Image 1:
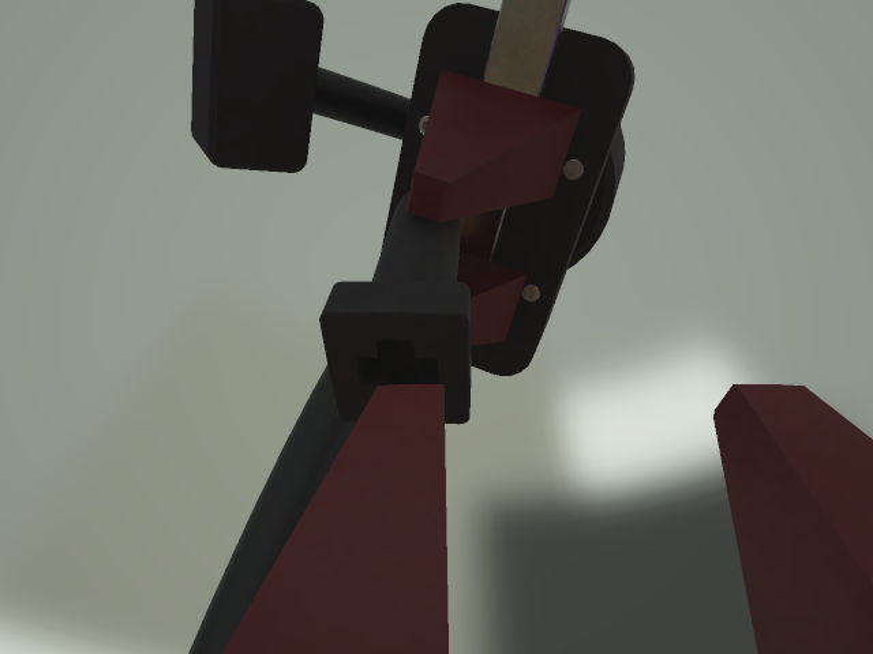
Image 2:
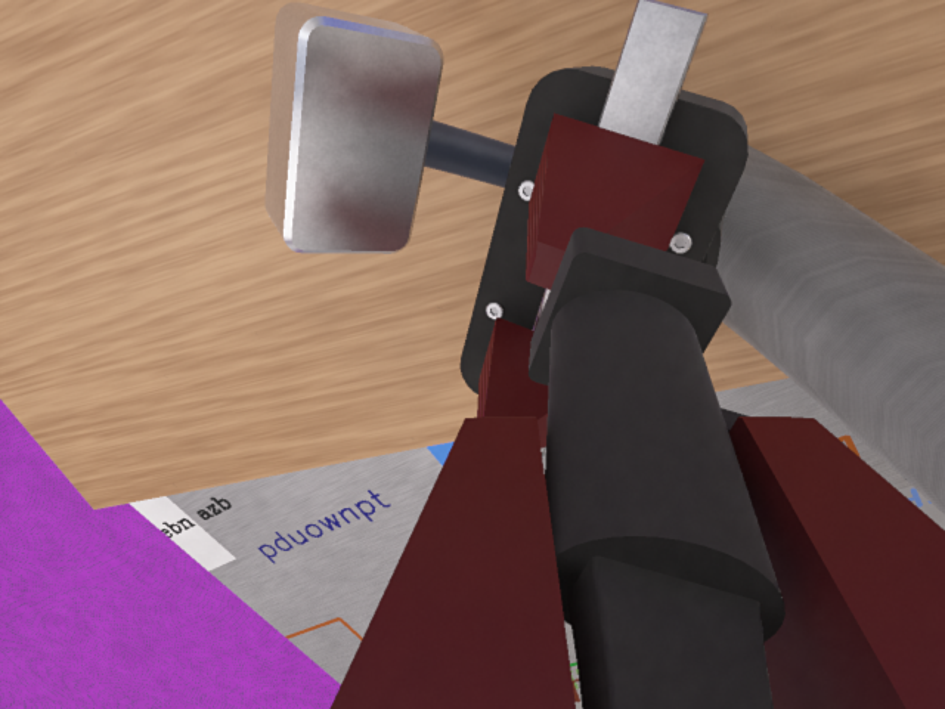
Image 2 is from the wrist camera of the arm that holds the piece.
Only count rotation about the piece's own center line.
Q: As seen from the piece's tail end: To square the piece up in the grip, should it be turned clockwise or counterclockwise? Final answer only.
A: counterclockwise

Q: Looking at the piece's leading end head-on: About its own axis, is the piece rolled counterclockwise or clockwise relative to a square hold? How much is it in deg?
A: counterclockwise, 15°

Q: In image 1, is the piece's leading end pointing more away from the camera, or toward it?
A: toward
